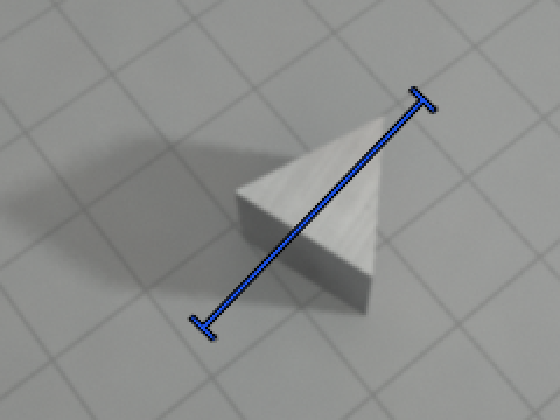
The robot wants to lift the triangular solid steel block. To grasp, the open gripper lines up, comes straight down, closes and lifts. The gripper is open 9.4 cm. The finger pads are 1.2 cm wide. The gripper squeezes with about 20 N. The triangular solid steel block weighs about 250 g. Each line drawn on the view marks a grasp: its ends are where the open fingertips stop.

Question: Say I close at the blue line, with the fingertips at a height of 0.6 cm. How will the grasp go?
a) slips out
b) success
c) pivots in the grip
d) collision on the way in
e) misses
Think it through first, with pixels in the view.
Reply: Open fingertips: [202, 328] and [423, 99]
Way in: clear.
The fingers overlap it by 3.2 cm from their tips.
Width at the pads: 4.1 cm
Once gripped, the pads press on it about 5° from head-on.
Weight: about 250 g
Center of mass: [329, 217], 0.9 cm horizontally from the middle of where it's gripped
The pads can hold that.
Answer: b
